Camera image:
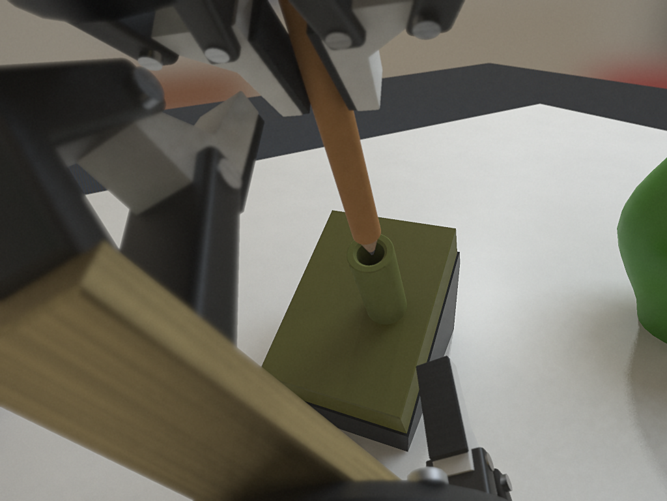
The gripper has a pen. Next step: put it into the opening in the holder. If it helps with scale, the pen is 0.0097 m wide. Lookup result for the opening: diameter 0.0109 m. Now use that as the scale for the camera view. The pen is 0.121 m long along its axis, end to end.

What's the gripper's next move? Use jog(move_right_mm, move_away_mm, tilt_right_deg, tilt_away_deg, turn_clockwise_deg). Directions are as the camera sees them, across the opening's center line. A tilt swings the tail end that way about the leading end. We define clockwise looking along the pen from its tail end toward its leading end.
jog(-0.7, 8.3, -1, 0, 0)
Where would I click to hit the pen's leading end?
x=372, y=253
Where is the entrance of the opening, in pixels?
x=369, y=252
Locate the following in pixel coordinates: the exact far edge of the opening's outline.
x=366, y=241
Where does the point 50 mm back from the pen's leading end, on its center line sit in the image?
x=344, y=150
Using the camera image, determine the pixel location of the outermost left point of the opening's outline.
x=356, y=256
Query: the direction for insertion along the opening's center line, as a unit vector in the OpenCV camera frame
[0.23, 0.56, 0.79]
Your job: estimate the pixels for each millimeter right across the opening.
2.6
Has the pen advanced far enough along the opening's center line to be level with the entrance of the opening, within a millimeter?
no
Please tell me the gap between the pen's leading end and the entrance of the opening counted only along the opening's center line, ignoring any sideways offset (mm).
10.1 mm
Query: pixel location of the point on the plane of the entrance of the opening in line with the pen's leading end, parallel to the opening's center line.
x=376, y=268
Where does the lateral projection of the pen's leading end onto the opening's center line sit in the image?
x=365, y=236
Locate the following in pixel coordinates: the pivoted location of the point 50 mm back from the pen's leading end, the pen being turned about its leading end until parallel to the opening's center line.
x=341, y=150
